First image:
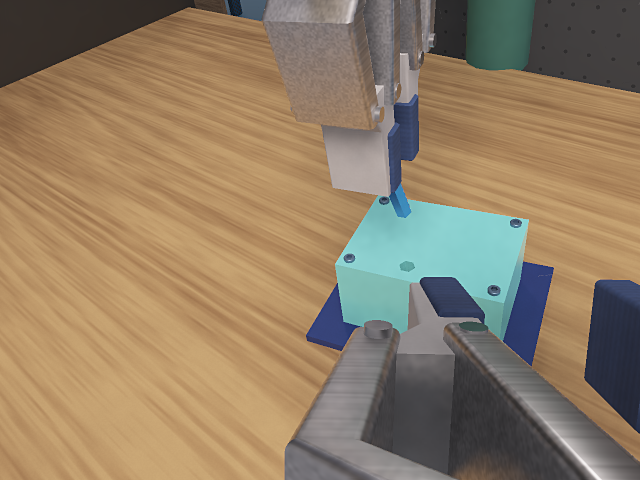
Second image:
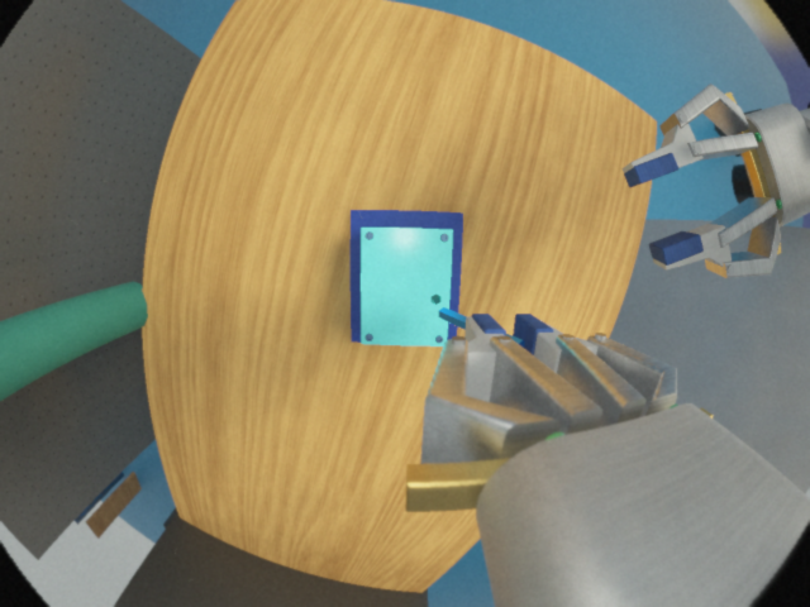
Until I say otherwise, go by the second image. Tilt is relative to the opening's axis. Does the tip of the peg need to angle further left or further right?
Further right

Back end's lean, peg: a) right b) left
a

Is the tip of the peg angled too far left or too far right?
Too far left
